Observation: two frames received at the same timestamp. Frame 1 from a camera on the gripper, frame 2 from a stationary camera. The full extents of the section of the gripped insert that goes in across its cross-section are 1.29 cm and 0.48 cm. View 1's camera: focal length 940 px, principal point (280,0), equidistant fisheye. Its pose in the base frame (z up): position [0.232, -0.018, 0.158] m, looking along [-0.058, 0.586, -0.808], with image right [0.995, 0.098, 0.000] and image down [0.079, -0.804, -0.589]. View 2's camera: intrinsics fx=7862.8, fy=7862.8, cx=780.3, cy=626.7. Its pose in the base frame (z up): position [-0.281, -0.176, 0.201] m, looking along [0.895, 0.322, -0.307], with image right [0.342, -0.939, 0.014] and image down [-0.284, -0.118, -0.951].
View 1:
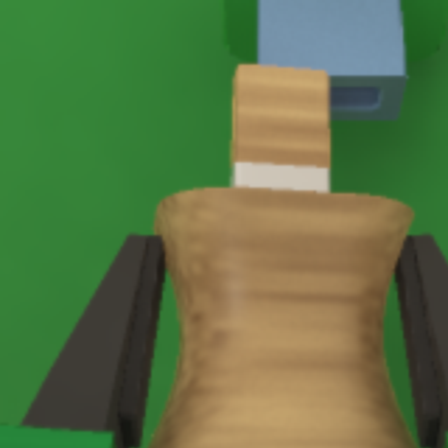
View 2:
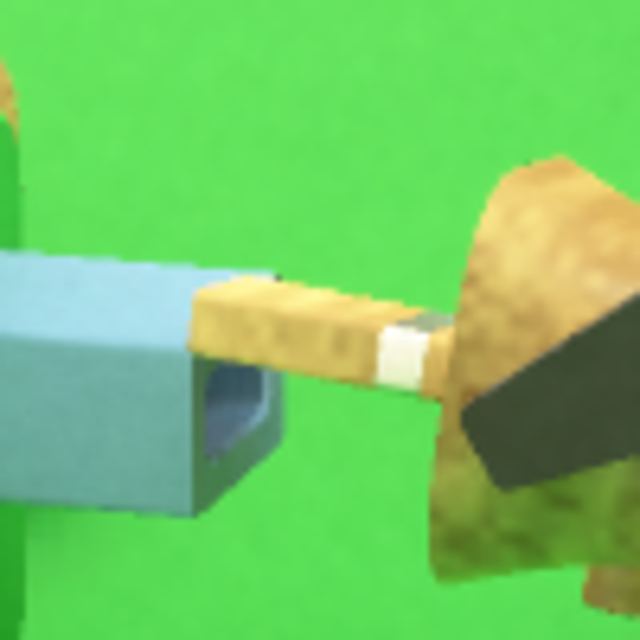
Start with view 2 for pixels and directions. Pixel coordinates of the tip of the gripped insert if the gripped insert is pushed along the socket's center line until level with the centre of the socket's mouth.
(206,312)

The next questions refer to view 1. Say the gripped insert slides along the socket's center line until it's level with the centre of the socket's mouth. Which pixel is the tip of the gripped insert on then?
(281,69)

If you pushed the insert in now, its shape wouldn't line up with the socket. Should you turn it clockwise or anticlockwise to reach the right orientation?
Turn it anticlockwise.

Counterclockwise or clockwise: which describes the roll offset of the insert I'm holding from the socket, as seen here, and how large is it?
Clockwise, 10°.

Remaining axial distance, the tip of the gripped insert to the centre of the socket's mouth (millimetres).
1 mm

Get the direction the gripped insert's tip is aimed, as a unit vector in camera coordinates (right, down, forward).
[0.01, -0.87, 0.50]

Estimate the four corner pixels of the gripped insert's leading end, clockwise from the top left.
(239,63), (327,70), (320,84), (235,77)

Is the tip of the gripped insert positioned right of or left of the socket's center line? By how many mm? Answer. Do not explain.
7 mm left

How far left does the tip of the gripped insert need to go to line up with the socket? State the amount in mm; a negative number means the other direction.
-7

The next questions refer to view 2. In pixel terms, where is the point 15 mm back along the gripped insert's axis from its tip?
(411,351)

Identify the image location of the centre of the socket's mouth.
(238,395)

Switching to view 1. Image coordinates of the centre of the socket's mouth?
(330,99)

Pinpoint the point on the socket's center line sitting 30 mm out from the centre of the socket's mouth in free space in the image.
(335,292)

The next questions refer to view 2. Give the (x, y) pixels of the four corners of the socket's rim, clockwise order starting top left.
(207,380), (268,329), (269,409), (208,461)

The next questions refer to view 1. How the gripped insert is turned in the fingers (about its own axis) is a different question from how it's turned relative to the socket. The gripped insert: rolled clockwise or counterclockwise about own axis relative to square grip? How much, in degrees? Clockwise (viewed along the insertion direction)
10 deg clockwise

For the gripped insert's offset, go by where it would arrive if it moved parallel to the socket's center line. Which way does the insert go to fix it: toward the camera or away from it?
Away from the camera, 9 mm.

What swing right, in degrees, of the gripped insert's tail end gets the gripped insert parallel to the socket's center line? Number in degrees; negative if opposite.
0

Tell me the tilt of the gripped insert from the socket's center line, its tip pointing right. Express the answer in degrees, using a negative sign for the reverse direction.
0

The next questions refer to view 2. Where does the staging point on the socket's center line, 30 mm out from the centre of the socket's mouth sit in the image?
(628,429)

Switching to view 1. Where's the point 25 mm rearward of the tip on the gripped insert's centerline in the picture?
(279,247)

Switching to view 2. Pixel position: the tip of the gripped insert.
(215,313)

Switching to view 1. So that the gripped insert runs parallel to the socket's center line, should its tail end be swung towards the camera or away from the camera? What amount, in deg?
6 deg towards

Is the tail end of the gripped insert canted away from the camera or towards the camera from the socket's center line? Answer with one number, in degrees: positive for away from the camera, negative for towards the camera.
6

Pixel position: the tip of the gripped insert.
(281,74)
